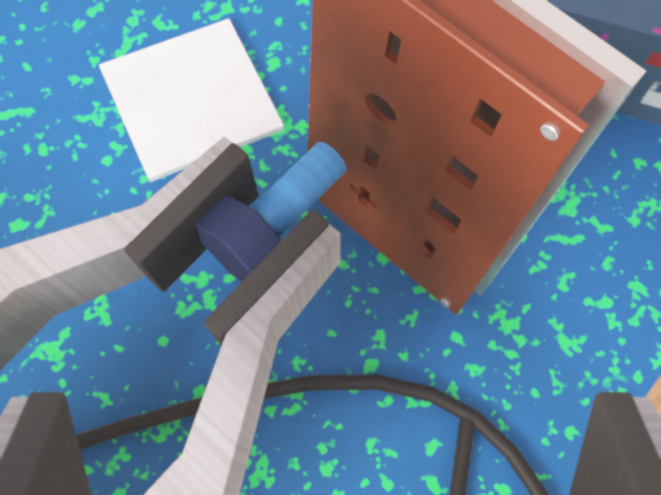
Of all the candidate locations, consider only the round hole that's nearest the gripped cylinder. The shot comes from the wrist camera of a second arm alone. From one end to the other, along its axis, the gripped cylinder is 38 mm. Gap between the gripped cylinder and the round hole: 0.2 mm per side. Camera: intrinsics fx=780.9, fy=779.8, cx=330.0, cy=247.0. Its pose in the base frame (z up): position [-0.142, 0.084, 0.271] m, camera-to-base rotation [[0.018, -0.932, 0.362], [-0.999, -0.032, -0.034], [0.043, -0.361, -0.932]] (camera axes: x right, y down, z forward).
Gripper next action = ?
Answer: It's lined up and straight, so push it straight in.
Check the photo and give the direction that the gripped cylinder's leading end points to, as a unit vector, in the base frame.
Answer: [0.76, -0.65, 0.00]
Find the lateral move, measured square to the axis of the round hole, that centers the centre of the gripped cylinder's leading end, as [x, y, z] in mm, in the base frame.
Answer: [-0.1, -0.1, 0.0]
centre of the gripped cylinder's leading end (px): (331, 157)
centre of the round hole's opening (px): (380, 109)
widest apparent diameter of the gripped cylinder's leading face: 40 px
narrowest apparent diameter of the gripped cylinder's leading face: 15 px
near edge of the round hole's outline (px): (387, 103)
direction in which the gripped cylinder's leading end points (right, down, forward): [0.67, -0.68, 0.29]
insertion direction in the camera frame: [0.67, -0.68, 0.30]
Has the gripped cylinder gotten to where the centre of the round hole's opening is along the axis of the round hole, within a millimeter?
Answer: no
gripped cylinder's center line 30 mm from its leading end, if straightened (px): (249, 237)
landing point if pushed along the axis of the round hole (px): (380, 109)
